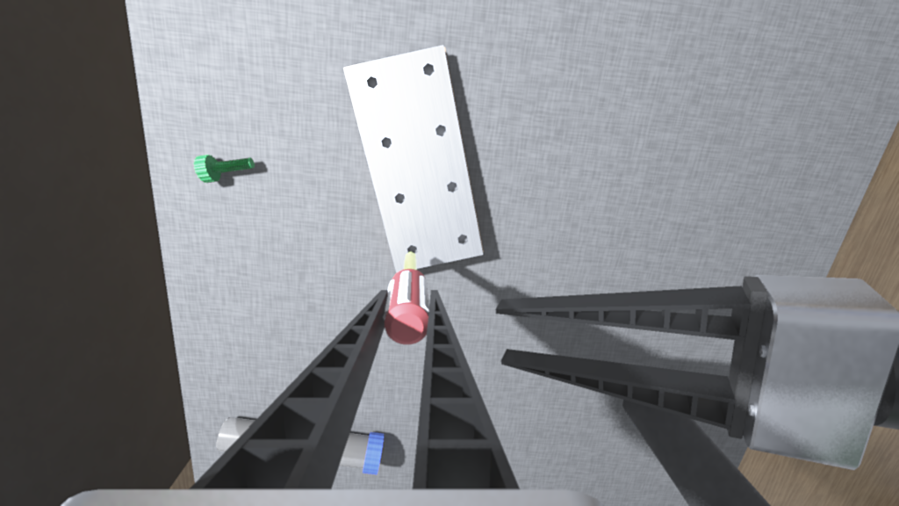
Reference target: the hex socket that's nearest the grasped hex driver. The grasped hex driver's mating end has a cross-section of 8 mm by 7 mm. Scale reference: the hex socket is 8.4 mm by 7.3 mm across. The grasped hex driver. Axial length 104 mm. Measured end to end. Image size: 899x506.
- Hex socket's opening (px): (412, 250)
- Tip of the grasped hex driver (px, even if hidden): (410, 257)
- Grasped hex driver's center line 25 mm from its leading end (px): (410, 268)
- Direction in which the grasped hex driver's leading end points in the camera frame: [-0.06, -0.29, 0.96]
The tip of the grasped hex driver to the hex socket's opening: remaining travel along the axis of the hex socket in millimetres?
Unclear from nearly end-on: probably 14 to 44 mm. A look from the side would help.
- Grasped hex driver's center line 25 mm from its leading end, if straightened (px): (408, 267)
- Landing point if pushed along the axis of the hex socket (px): (412, 248)
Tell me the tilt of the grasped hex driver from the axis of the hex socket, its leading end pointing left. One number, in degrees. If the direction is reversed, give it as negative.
+2
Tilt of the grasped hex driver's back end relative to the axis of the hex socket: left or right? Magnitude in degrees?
2 degrees right
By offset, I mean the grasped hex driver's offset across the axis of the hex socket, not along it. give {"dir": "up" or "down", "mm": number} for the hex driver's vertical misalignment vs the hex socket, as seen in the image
{"dir": "up", "mm": 1.4}
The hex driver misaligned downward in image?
No
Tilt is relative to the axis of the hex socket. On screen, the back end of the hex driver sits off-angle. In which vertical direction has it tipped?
Down
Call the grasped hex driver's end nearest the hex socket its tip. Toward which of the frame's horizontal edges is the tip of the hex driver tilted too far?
Toward the top edge
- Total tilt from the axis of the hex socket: 3 degrees
